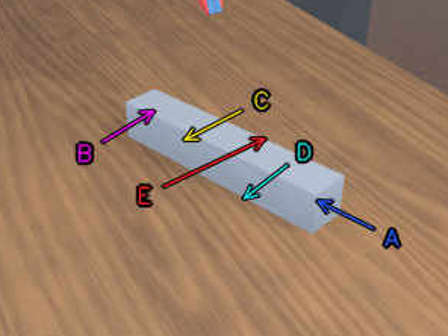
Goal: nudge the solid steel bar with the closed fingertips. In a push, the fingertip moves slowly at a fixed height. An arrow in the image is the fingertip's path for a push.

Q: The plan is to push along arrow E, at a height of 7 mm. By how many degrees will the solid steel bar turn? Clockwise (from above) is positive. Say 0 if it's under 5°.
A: 45
